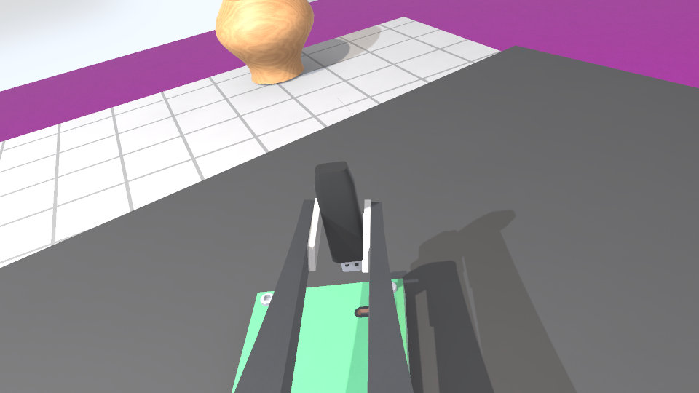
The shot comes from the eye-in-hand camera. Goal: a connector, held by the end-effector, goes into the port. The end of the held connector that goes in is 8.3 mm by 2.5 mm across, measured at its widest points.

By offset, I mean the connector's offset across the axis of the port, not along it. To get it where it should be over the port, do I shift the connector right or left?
right
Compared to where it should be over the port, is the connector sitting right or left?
left
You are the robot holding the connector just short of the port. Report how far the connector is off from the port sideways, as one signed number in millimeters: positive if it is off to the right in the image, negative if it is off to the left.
-2.4 mm
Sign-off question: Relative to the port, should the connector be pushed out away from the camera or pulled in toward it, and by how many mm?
In toward the camera, 9.3 mm
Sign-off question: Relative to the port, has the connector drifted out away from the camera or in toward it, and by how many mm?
Out away from the camera, 9.3 mm
